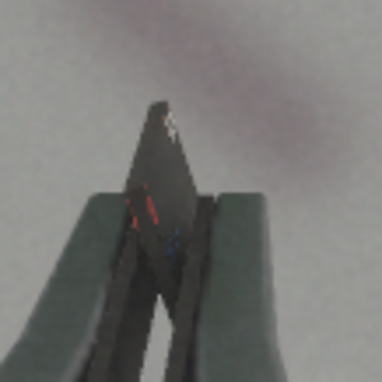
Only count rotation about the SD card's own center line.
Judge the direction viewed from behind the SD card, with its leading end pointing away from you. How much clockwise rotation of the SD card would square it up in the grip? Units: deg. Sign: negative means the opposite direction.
15.2
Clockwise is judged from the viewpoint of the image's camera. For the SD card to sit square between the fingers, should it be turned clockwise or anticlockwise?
Clockwise
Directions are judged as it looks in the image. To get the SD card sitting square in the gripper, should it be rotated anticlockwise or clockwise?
Clockwise
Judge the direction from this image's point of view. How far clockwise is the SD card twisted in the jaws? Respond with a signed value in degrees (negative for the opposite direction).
-15.2
